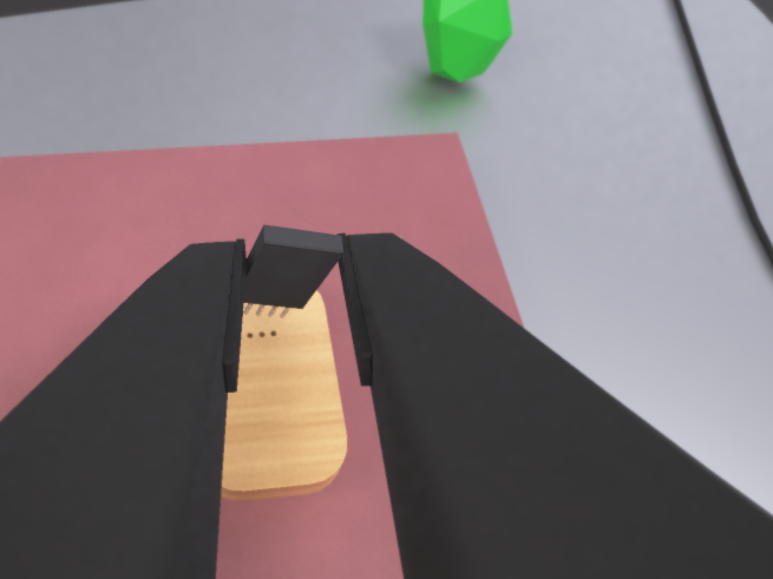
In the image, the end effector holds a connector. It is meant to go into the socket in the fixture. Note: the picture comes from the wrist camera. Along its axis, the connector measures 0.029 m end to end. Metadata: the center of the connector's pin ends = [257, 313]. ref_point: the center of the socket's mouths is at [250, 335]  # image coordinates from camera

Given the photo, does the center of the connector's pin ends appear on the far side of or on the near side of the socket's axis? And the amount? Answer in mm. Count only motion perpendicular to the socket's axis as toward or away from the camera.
near side, 0.5 mm
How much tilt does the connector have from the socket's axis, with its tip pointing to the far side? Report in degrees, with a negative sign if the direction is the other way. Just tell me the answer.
1.2
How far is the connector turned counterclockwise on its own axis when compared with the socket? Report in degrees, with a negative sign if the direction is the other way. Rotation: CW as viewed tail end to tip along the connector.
-4.7
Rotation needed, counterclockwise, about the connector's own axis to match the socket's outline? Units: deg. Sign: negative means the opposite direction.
4.7
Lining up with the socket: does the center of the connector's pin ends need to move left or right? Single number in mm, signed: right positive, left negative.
-1.4
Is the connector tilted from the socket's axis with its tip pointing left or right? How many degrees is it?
left, 13.6°
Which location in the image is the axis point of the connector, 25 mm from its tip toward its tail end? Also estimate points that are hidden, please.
[296, 251]
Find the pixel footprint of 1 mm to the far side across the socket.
4.2
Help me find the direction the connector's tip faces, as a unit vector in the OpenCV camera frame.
[-0.28, 0.48, 0.83]
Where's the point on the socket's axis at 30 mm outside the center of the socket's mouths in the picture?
[253, 260]
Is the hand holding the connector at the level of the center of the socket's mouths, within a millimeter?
no
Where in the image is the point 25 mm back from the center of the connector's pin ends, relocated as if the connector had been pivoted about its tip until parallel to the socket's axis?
[262, 244]
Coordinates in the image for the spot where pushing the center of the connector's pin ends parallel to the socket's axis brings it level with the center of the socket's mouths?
[256, 337]
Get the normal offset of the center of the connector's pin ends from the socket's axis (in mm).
1.5 mm
